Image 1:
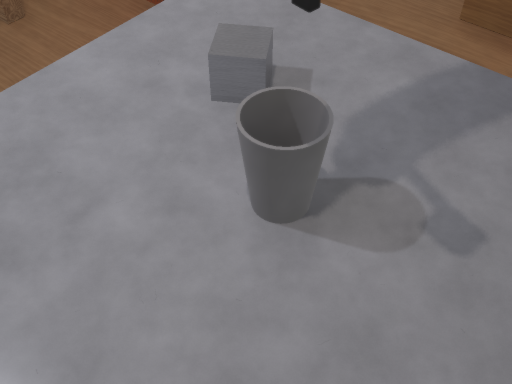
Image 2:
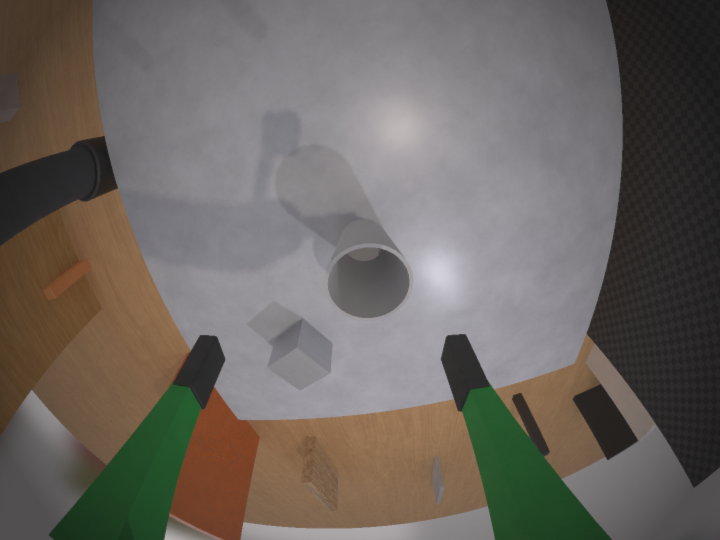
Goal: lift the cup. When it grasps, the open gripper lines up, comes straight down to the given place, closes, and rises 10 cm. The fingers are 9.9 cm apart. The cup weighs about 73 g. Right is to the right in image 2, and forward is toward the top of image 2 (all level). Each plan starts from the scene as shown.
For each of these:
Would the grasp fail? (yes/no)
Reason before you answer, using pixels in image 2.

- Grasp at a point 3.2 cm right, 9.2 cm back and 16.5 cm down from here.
Open fingertips: [326, 307] and [417, 305]
Their height above the table: 6.3 cm
Way in: clear.
Between the pads: nothing. They close 0.4 cm to the side of it.
Answer: yes

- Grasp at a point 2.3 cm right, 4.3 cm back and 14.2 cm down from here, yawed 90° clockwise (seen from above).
Open fingertips: [365, 320] and [367, 226]
Their height above the table: 8.6 cm
Way in: clear.
The fingers overlap it by 1.5 cm from their tips.
Width at the pads: 7.7 cm
Once gripped, the pads press on it head-on.
Weight: about 73 g
Center of mass: [365, 258], 0.4 cm horizontally from the middle of where it's gripped
The pads can hold that.
Answer: no

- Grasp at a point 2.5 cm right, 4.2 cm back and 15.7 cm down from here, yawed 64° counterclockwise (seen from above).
Open fingertips: [345, 307] and [391, 225]
Their height above the table: 7.1 cm
Way in: clear.
The fingers overlap it by 3.1 cm from their tips.
Width at the pads: 7.7 cm
Once gripped, the pads press on it about 5° from head-on.
Weight: about 73 g
Center of mass: [365, 258], 0.3 cm horizontally from the middle of where it's gripped
The pads can hold that.
Answer: no

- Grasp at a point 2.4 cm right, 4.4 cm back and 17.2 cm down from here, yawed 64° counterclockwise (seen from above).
Open fingertips: [344, 300] and [388, 221]
Their height above the table: 5.6 cm
Way in: clear.
The fingers overlap it by 4.6 cm from their tips.
Width at the pads: 7.4 cm
Once gripped, the pads press on it head-on.
Weight: about 73 g
Center of mass: [365, 258], 0.3 cm horizontally from the middle of where it's gripped
The pads can hold that.
Answer: no

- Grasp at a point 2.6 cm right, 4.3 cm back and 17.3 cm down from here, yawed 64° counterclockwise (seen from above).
Open fingertips: [347, 299] and [390, 220]
Their height above the table: 5.5 cm
Way in: clear.
The fingers overlap it by 4.7 cm from their tips.
Width at the pads: 7.4 cm
Once gripped, the pads press on it head-on.
Weight: about 73 g
Center of mass: [365, 258], 0.3 cm horizontally from the middle of where it's gripped
The pads can hold that.
Answer: no
